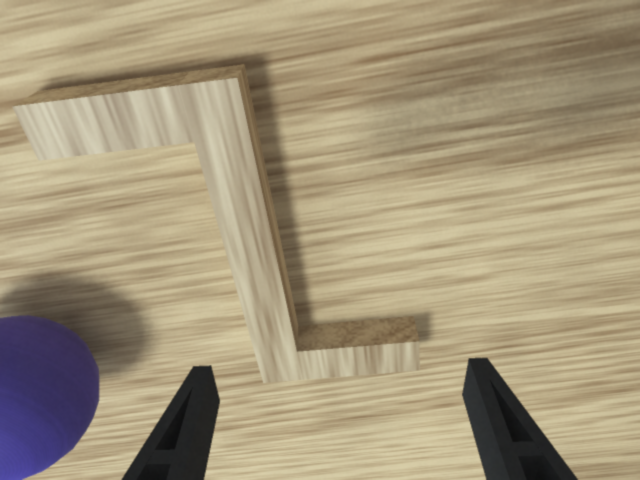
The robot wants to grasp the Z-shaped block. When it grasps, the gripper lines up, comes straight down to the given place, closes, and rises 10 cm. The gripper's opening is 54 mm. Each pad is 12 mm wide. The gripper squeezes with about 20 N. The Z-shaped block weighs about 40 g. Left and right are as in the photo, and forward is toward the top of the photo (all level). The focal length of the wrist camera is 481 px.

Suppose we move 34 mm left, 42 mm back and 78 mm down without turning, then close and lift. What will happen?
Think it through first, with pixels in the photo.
Open fingertips: [180, 295] and [314, 291]
Their height above the table: 11 mm
Way in: clear.
The fingers overlap it by 4 mm from their tips.
Width at the pads: 18 mm
Once gripped, the pads press on it head-on.
Weight: about 40 g
Center of mass: [255, 250], 19 mm horizontally from the middle of where it's gripped
The pads can hold that.
Answer: It's held firmly, and lifts cleanly.

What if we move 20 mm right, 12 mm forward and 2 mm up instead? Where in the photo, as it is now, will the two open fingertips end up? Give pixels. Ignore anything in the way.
[308, 353] and [581, 345]

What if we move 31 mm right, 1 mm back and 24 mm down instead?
[353, 314] and [563, 307]

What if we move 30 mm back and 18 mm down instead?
[240, 403] and [431, 398]
